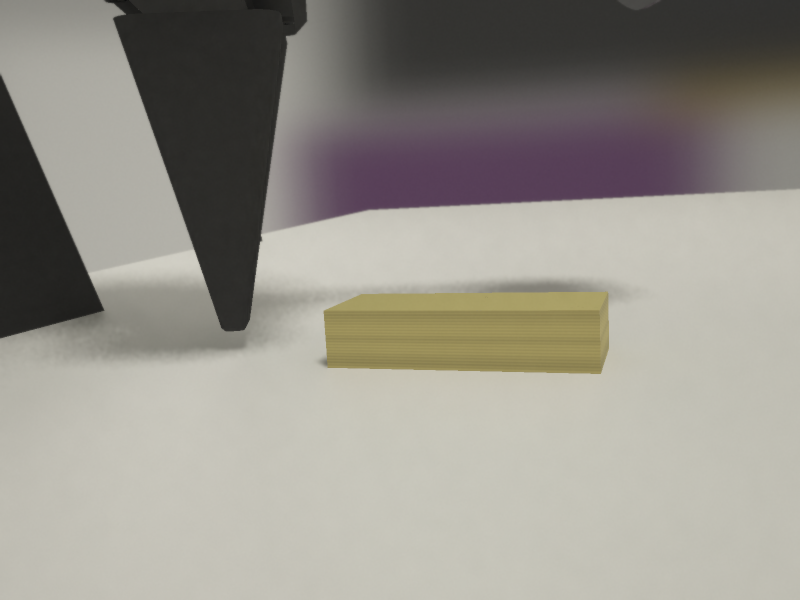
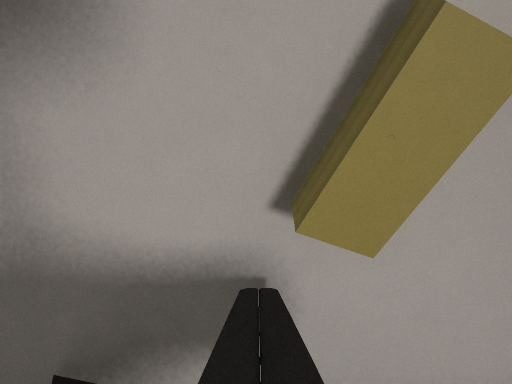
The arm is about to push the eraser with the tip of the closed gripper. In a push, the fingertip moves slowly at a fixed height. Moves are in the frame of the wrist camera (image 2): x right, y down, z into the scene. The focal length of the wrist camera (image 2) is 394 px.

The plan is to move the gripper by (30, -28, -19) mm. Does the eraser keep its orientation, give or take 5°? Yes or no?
No

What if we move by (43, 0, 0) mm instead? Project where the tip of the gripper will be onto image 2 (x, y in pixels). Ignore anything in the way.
(392, 293)

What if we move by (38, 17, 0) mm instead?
(376, 346)

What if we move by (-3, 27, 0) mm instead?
(248, 376)
